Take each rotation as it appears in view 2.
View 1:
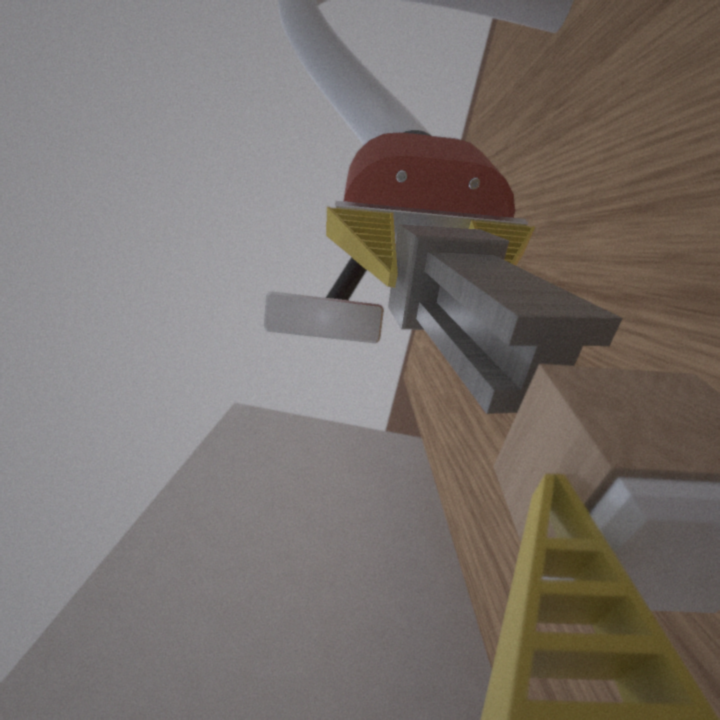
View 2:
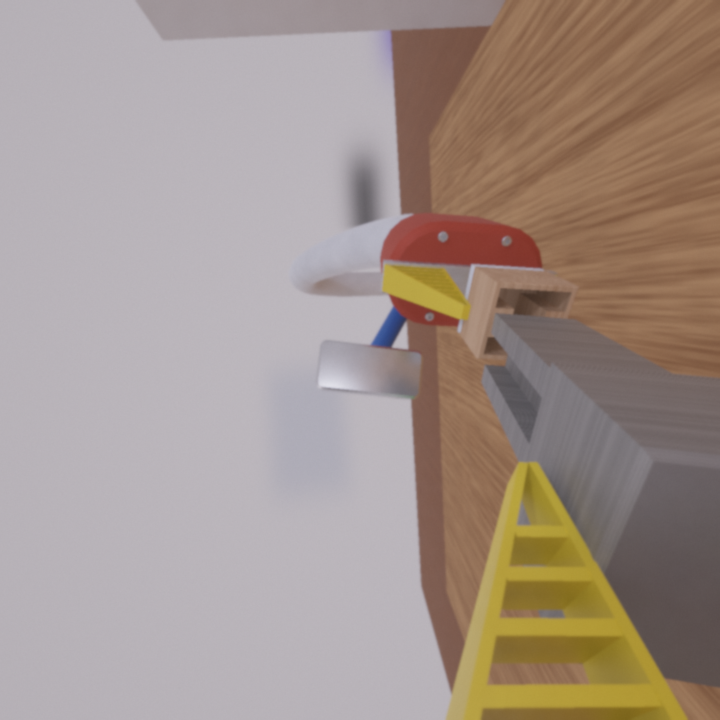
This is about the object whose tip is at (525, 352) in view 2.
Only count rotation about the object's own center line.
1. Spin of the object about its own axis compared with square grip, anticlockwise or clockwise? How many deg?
0 degrees
